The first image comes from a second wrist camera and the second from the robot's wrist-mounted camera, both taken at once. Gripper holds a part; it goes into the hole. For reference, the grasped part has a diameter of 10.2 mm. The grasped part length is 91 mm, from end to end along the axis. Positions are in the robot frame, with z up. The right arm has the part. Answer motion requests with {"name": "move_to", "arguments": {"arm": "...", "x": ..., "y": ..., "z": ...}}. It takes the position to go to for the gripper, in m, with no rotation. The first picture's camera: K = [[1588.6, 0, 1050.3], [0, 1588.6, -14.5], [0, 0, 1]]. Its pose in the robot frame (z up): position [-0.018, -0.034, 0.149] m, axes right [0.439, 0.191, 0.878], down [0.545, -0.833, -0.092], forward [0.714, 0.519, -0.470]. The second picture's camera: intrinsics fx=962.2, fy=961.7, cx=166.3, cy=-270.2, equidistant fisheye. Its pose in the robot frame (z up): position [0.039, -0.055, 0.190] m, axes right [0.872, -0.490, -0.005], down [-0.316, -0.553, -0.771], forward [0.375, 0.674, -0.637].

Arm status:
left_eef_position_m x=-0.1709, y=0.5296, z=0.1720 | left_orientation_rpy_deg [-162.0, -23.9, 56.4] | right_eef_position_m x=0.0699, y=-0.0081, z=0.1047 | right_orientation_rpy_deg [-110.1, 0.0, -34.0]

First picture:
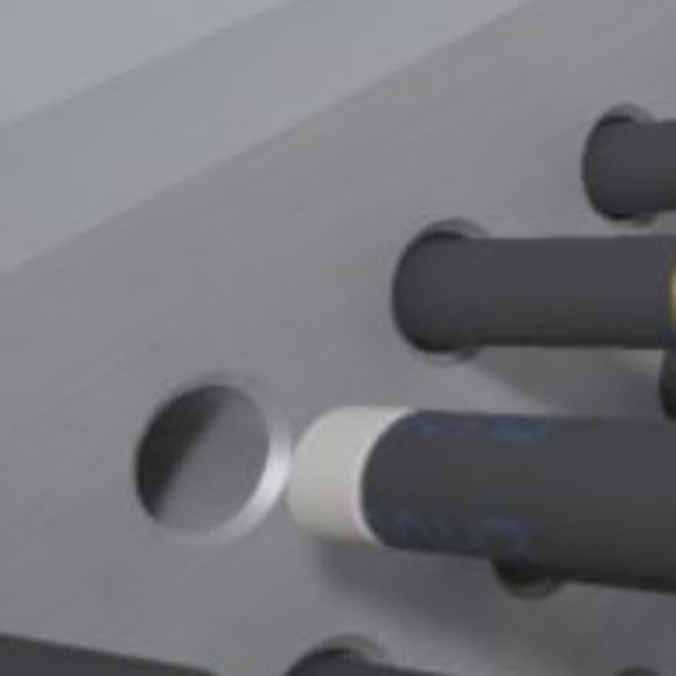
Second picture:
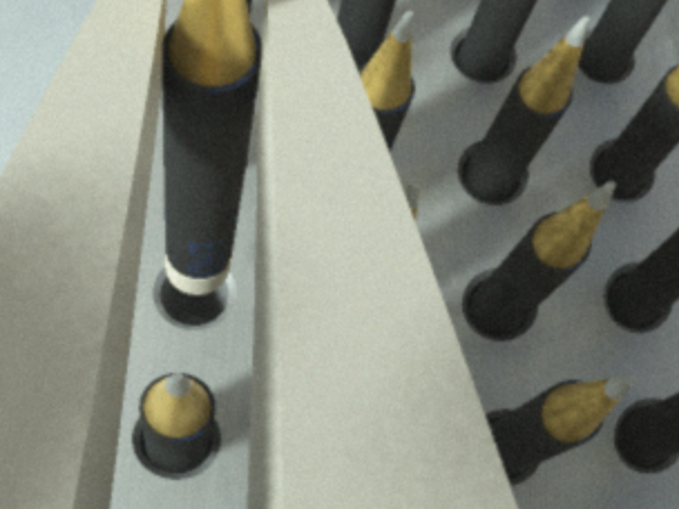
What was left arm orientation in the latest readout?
[-162.0, -23.9, 56.4]
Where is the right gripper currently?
x=0.0699, y=-0.0081, z=0.1047
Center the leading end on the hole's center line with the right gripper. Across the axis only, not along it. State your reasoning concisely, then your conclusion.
Now at x=0.0699, y=-0.0081, z=0.1047
Move by x=0.0000, y=0.0003, z=0.0000
x: 0.0699 + 0.0000 = 0.0699
y: -0.0081 + 0.0003 = -0.0078
z: 0.1047 + 0.0000 = 0.1047
Answer: {"name": "move_to", "arguments": {"arm": "right", "x": 0.0699, "y": -0.0078, "z": 0.1047}}
